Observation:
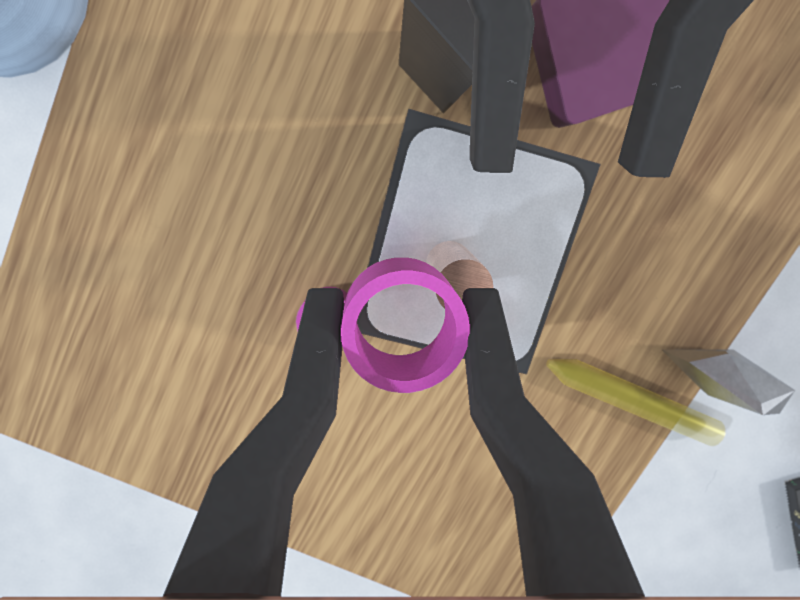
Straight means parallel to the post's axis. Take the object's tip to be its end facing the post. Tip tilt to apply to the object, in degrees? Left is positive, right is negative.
-3°

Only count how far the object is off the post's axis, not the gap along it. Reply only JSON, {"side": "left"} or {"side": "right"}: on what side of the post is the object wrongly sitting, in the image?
{"side": "left"}

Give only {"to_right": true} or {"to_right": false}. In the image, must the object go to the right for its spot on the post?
{"to_right": true}

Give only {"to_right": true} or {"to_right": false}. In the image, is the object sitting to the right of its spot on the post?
{"to_right": false}

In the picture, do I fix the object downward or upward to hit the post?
Fix it upward in the picture.

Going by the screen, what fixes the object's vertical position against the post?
Bring it higher
